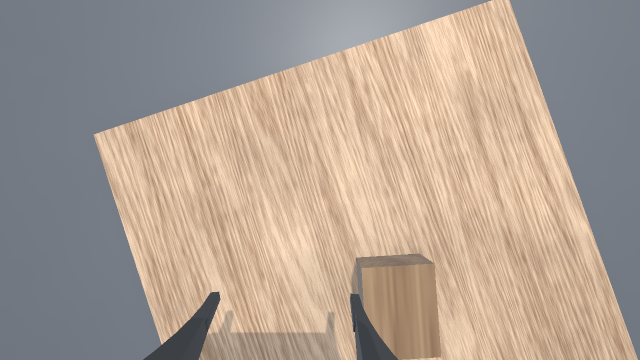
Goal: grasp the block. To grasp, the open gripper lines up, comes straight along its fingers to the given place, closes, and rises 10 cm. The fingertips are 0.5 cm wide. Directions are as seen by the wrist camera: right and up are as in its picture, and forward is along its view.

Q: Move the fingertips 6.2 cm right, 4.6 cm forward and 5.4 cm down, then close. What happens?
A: The fingers miss it, and close on air.

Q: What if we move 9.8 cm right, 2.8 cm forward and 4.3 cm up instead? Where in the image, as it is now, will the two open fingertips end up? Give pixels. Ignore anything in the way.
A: (422, 194) and (530, 196)

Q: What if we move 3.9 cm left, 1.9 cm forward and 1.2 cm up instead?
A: (153, 257) and (268, 258)

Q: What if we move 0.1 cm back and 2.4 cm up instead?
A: (219, 241) and (350, 243)
